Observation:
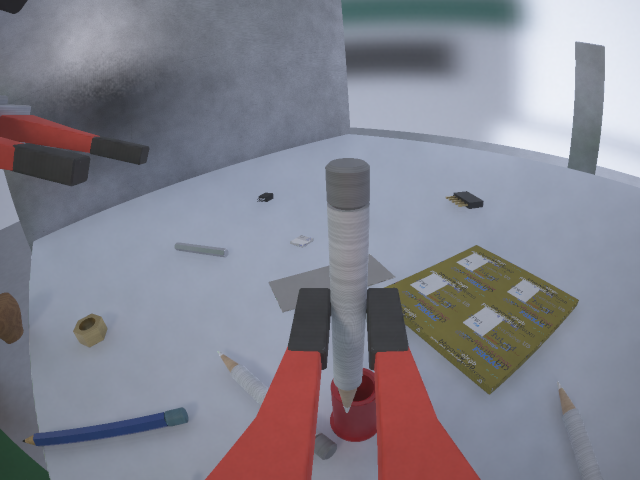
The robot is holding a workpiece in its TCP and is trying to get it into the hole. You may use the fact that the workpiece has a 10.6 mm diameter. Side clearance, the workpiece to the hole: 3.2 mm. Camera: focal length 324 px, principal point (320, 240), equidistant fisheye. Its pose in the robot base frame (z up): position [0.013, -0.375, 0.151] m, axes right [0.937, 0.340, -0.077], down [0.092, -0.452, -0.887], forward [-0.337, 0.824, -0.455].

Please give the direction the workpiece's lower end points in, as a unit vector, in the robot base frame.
[-0.04, 0.02, -1.00]
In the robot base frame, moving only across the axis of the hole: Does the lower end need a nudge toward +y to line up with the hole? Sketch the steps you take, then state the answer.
Move to the right ≈ 4.2 mm, along [0.96, 0.29, 0.00]
Move further from the camera ≈ 16.9 mm, along [-0.29, 0.96, 0.00]
y: 4.2 × 0.29 + 16.9 × 0.96 = 17.4 mm
Final answer: Yes
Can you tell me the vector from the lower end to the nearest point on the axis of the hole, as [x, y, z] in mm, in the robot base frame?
[-0.9, 17.4, 0.0]
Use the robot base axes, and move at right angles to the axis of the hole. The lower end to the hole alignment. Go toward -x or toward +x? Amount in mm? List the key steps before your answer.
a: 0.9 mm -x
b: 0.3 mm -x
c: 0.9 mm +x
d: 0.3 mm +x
Move to the right ≈ 4.2 mm, along [0.96, 0.29, 0.00]
Move further from the camera ≈ 16.9 mm, along [-0.29, 0.96, 0.00]
x: 4.2 × 0.96 + 16.9 × -0.29 = -0.9 mm
Final answer: a
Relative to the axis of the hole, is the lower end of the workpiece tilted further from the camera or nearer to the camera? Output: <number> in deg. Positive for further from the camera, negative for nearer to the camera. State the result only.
1
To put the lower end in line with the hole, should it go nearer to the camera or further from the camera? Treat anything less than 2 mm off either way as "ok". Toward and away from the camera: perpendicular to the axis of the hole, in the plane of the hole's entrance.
Further
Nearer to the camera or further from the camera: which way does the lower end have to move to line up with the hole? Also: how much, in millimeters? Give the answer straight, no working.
Further, 16.9 mm
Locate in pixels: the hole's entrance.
(355, 385)
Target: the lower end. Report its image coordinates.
(346, 411)
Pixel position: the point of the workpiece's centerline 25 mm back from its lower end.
(347, 378)
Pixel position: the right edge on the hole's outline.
(374, 384)
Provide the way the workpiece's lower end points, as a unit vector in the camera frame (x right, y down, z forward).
[0.05, 0.88, 0.48]
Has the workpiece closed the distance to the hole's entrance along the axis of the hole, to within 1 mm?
No
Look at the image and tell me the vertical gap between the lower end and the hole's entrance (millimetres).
3.0 mm
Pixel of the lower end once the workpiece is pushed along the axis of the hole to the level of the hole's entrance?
(347, 415)
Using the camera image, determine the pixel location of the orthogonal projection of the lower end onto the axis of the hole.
(355, 381)
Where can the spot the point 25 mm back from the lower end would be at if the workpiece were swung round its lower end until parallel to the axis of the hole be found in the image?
(345, 376)
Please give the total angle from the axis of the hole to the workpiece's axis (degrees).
2°
